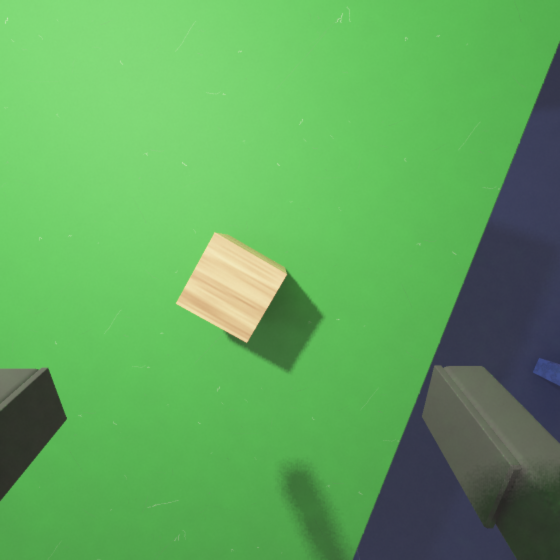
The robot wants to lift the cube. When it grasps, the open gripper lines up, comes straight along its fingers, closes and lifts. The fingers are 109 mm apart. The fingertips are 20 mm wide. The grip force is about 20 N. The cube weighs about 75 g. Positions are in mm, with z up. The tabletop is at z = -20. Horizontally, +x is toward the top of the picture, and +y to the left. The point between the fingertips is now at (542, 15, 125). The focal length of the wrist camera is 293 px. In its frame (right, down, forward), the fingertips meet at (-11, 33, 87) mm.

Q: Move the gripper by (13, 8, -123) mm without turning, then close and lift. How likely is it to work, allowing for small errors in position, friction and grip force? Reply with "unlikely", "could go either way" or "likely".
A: likely

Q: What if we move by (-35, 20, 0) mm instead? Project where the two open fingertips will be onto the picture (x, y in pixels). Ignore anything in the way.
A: (4, 501) and (355, 498)

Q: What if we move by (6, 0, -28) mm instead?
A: (111, 340) and (391, 339)

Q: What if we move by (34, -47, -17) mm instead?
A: (225, 272) and (543, 271)
